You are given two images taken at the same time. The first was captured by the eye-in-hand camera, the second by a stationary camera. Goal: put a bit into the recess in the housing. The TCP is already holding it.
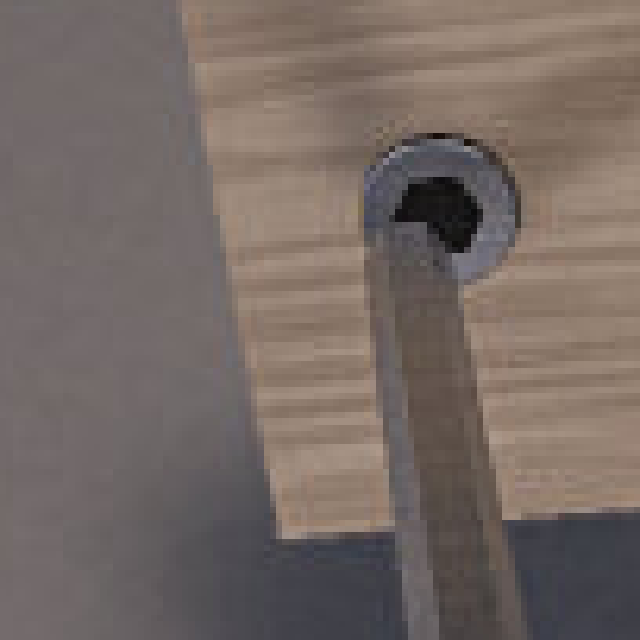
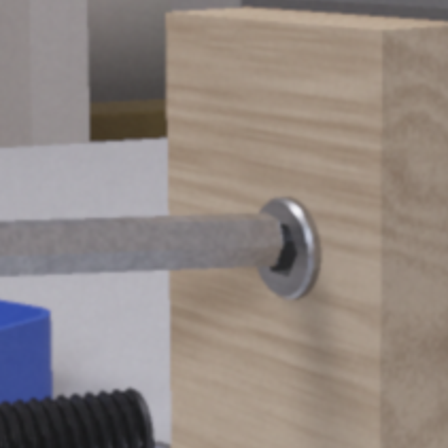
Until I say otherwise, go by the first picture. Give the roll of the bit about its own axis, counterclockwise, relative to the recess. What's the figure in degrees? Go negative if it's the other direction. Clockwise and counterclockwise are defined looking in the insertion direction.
-5
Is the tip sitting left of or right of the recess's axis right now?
left
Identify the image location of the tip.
[406, 255]
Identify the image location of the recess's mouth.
[437, 217]
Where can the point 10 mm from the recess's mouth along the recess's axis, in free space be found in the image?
[421, 271]
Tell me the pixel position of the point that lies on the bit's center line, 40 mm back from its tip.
[452, 543]
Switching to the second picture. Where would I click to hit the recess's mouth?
[279, 248]
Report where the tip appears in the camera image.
[273, 239]
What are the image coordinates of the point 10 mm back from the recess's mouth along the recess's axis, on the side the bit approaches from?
[203, 258]
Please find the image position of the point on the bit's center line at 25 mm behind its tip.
[56, 246]
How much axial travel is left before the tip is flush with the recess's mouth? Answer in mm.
2.4 mm
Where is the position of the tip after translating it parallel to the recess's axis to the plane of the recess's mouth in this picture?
[291, 237]
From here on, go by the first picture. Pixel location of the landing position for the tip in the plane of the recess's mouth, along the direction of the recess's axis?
[410, 242]
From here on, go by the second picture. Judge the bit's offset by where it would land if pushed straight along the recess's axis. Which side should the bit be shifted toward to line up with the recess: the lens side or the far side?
the far side
